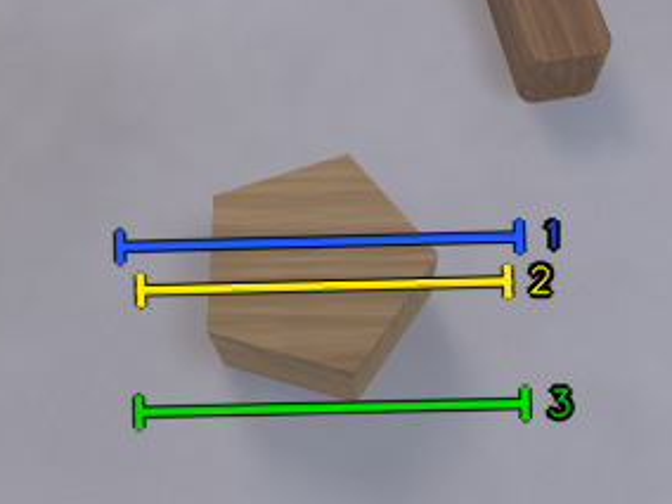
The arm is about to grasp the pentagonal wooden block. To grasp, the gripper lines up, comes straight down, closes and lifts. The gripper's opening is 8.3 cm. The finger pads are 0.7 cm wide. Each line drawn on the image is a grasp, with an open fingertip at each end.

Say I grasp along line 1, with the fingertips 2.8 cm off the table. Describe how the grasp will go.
The fingers miss it, and close on air.
